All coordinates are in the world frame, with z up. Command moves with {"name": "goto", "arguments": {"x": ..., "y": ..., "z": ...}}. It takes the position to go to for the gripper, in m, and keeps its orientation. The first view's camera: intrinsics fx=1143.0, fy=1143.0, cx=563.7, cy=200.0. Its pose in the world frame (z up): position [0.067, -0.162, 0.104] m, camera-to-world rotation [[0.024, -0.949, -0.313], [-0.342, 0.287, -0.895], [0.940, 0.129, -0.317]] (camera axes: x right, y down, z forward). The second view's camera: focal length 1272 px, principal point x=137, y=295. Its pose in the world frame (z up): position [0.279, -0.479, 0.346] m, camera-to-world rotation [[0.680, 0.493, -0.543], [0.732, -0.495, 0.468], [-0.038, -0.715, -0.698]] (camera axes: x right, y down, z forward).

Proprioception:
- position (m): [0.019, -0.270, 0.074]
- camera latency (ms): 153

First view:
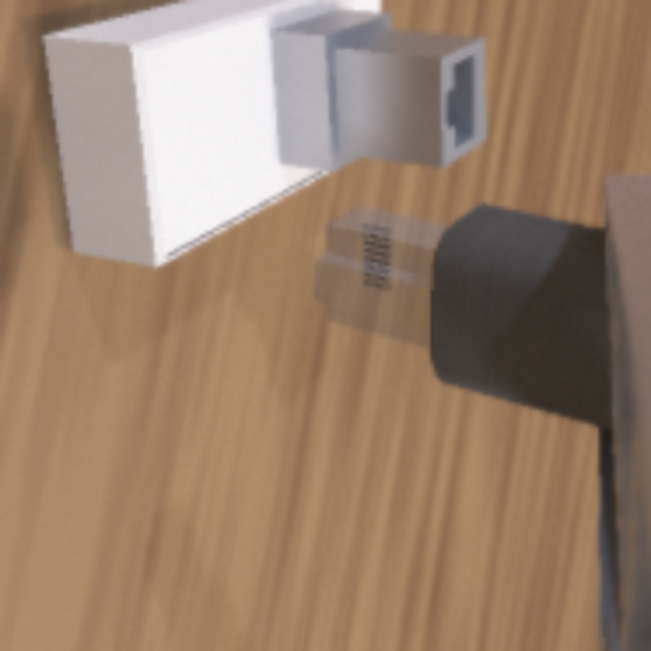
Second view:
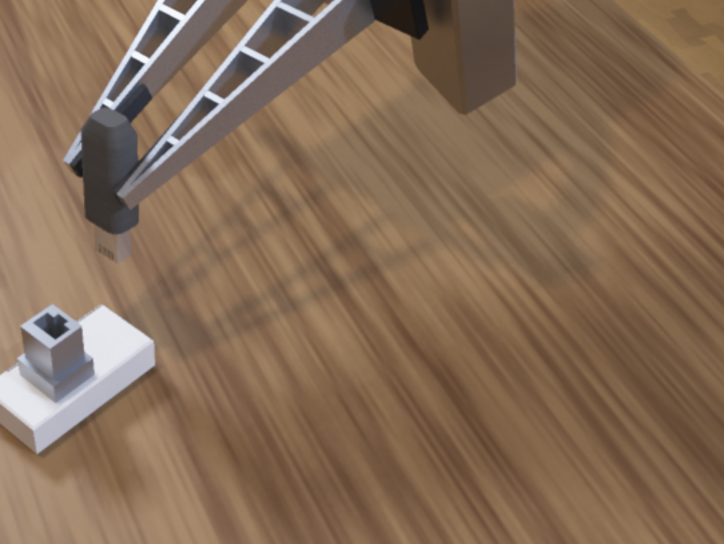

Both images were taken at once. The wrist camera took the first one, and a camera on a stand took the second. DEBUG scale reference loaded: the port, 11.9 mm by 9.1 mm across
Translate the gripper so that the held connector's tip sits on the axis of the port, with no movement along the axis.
{"name": "goto", "arguments": {"x": 0.029, "y": -0.308, "z": 0.074}}
